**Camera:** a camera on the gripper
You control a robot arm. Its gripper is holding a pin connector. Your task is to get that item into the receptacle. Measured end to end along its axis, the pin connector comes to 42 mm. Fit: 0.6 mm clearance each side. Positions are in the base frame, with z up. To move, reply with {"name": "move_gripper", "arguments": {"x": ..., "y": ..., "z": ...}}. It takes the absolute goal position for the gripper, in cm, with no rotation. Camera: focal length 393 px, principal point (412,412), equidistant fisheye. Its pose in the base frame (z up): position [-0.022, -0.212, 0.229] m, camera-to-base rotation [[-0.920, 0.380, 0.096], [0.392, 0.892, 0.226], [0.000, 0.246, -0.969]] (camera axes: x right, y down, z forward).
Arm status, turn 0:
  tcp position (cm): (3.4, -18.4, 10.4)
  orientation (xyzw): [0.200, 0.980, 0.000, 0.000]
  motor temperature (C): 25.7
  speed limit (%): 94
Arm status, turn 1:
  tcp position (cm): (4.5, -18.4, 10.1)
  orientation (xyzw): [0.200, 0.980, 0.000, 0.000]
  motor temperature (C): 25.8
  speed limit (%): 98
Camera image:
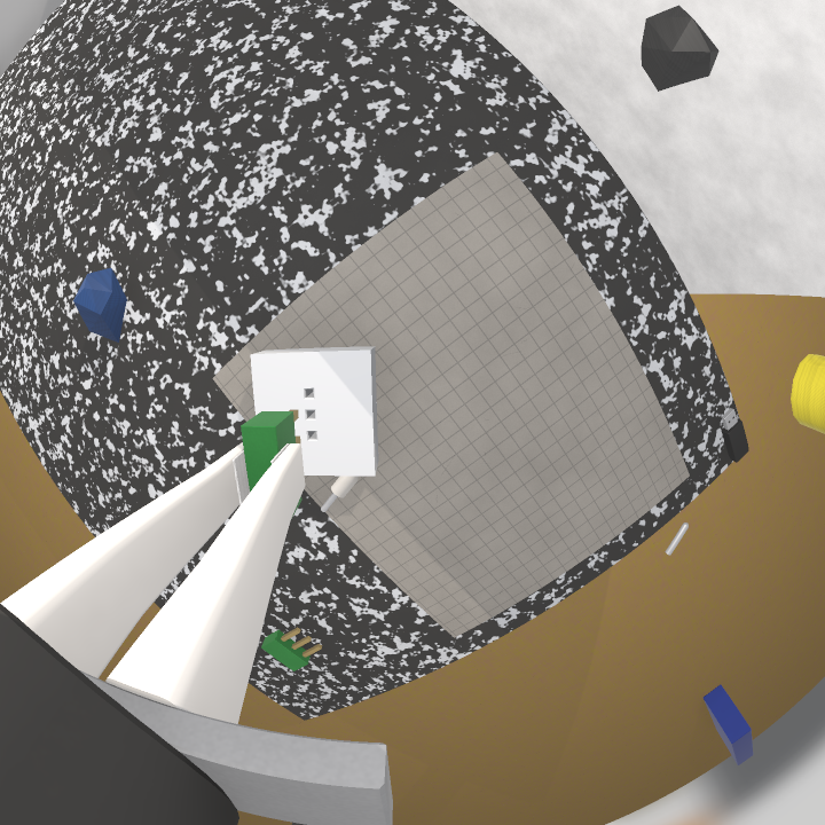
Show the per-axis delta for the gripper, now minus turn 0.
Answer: (1.1, 0.0, -0.3)

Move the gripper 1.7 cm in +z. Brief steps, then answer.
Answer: Now at (4.5, -18.4, 10.1)
Move by (0.0, 0.0, 1.7)
x: 4.5 + 0.0 = 4.5
y: -18.4 + 0.0 = -18.4
z: 10.1 + 1.7 = 11.8
Answer: {"name": "move_gripper", "arguments": {"x": 4.5, "y": -18.4, "z": 11.8}}
